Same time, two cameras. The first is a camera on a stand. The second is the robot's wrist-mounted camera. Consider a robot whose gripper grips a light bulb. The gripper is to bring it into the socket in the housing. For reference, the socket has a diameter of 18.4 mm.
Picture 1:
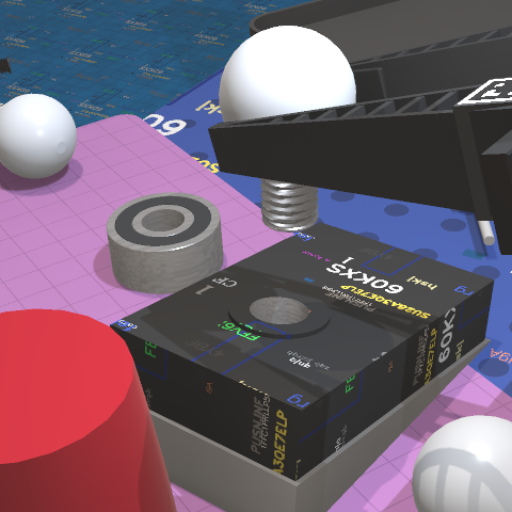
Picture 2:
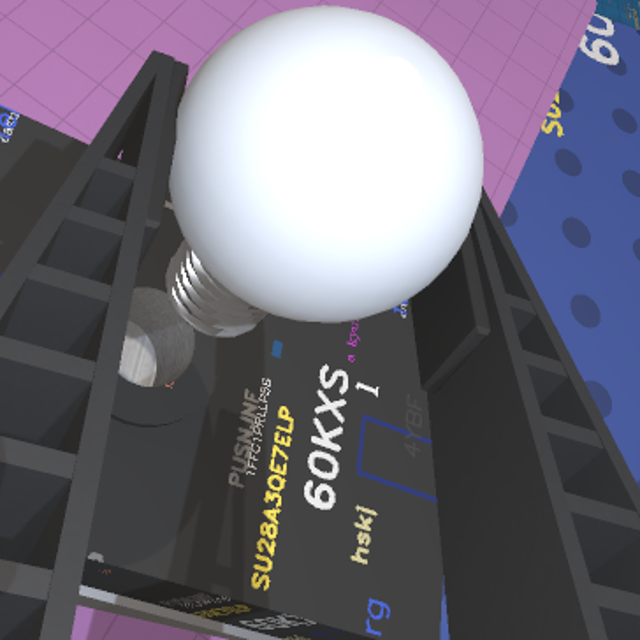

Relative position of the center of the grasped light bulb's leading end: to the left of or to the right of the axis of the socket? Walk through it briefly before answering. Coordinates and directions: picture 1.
Leading end at (289, 219), socket at (279, 310)
Gap along the axis ≈ 31.9 mm
Pushed straight in, it lands at (282, 315)
Its miss has a component of 3.9 px to the right
Scale that way ≈ 3.26 px/mm
Offset = 3.9 / 3.26 = 1.2 mm
So: right

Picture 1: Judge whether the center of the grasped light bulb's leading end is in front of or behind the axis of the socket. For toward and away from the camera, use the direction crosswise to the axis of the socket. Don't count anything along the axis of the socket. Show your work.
Picture 1: leading end at (289, 219), socket at (279, 310)
Picture 2: leading end at (217, 287), socket at (148, 335)
Let g be the gap along the axis, d the offset away from picture 1's camera, and s the offset to the right in picture 1
s ≈ 1.2 mm
In picture 1 it looks 26.9 mm out along the axis: 0.89 g + 0.45 d = 26.9
In picture 2 it looks 12.4 mm out along the axis: 0.49 g + 0.83 d - 0.28 s = 12.4
Solving: g = 32.0 mm, d = -3.6 mm
So: in front

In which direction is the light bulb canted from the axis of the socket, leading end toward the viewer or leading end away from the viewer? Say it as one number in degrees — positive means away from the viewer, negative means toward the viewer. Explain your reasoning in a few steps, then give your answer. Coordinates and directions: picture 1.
If it were straight, the light bulb would be seen about 68° from end-on
It's seen about 61° from end-on
Its tail end leans 68 - 61 = 7° toward the viewer, so its leading end points away from the viewer
So: 7

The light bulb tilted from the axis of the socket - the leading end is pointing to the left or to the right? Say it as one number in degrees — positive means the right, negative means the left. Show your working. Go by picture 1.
Leading end at (289, 219)
50 mm back along its center line: (286, 57)
If it were straight, that would be at (302, 51)
The difference has a component of 15.3 px to the left
At about 3.67 px/mm, that's 15.3 / 3.67 = 4.2 mm
Its tail end leans asin(4.2 / 50) = 5° that way, so its leading end points to the right
So: 5

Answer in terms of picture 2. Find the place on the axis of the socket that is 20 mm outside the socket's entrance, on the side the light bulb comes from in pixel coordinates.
(198, 300)

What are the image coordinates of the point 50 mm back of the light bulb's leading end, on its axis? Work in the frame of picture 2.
(366, 115)

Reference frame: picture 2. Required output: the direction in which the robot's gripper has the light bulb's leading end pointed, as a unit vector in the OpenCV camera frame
[-0.40, 0.52, 0.75]

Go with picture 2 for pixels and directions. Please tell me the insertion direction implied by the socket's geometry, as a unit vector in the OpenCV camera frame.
[-0.53, 0.46, 0.71]

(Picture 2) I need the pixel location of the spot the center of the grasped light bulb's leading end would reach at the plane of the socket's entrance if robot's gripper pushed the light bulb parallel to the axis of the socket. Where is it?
(134, 346)
